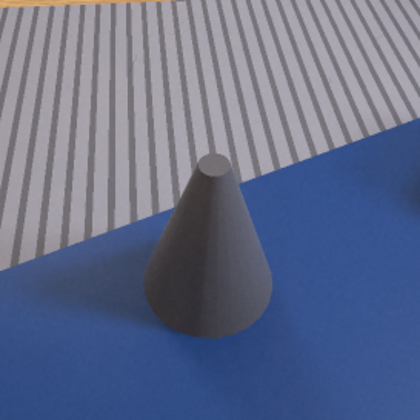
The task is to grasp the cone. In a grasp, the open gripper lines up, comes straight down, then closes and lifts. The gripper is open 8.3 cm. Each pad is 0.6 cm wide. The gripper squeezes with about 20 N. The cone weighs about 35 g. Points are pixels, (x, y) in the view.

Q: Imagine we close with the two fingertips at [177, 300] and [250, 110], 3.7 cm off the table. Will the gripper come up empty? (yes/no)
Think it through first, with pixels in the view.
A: Way in: clear.
The fingers overlap it by 2.1 cm from their tips.
Width at the pads: 2.1 cm
Once gripped, the pads press on it about 20° from head-on.
Weight: about 35 g
Center of mass: [209, 250], 0.0 cm horizontally from the middle of where it's gripped
The pads can hold that.
Answer: no
